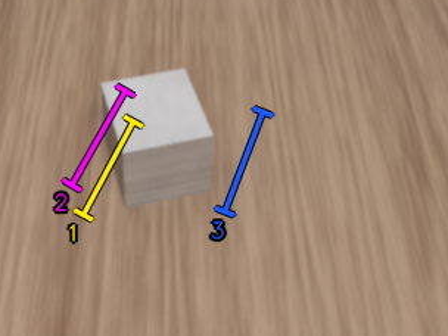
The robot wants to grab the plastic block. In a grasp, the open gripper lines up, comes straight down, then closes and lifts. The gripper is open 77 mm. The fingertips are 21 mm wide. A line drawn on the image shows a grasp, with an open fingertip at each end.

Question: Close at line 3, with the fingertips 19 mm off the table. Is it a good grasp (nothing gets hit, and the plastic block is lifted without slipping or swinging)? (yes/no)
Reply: no
